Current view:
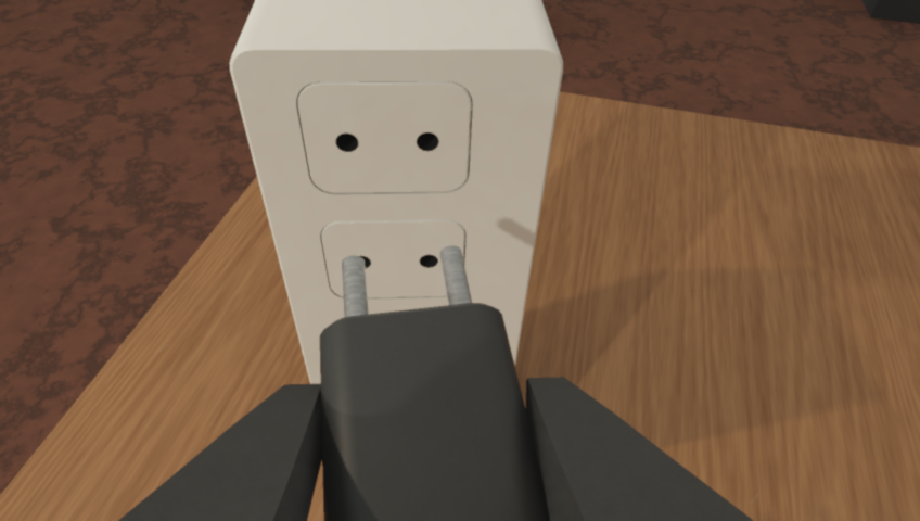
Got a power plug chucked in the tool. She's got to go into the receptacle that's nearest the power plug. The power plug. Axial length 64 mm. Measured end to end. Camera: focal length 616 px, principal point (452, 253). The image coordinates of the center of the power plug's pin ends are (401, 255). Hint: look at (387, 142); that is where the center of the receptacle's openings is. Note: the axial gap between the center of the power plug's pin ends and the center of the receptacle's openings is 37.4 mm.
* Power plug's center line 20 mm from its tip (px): (413, 344)
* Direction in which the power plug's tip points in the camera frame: [-0.15, -0.77, 0.62]
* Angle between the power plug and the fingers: 36 deg
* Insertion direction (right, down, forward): [-0.05, -0.71, 0.70]
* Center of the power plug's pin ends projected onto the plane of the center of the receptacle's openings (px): (403, 143)

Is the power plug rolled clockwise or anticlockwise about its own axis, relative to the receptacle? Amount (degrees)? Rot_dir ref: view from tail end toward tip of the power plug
0 deg

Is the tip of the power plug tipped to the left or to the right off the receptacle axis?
Left

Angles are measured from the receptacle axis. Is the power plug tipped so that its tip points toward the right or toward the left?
Its tip points toward the left.

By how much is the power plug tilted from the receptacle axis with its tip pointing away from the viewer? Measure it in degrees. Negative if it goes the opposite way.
-5

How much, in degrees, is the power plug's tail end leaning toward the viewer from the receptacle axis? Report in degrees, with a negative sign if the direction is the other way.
-5

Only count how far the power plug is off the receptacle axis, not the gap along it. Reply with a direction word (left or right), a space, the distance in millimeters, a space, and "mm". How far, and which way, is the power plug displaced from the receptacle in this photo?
right 4 mm

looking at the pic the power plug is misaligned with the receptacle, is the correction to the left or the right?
to the left

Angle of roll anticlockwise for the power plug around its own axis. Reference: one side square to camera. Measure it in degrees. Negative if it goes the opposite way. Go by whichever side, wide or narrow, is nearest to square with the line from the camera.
-3
